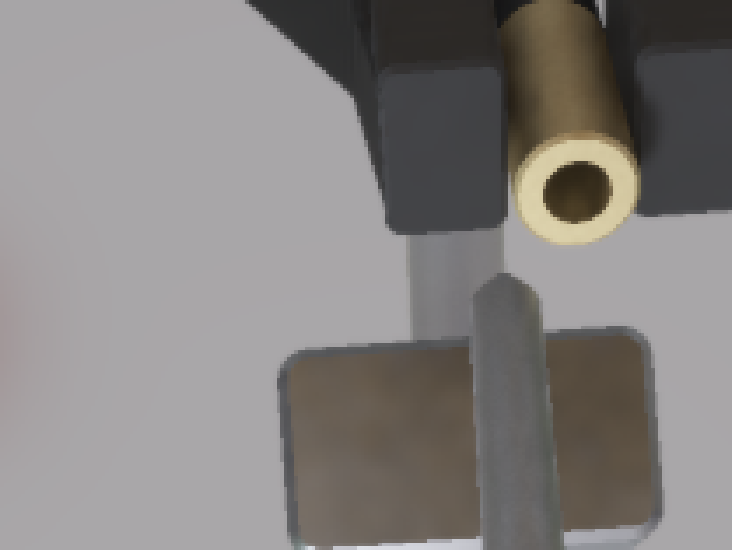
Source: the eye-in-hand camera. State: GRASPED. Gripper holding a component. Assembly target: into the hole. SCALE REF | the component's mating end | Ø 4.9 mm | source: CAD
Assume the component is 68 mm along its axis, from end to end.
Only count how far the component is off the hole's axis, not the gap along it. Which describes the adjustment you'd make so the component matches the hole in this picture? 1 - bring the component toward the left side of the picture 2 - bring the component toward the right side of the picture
2

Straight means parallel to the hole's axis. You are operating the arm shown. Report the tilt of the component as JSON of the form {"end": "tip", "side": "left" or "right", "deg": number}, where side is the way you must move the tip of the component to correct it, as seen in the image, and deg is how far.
{"end": "tip", "side": "left", "deg": 2.5}

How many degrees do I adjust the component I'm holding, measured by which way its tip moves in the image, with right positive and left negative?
-2.5°

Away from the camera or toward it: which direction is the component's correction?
Away from the camera.

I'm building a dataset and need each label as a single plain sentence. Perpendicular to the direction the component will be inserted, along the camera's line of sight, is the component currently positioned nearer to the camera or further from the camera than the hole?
It is positioned nearer to the camera.
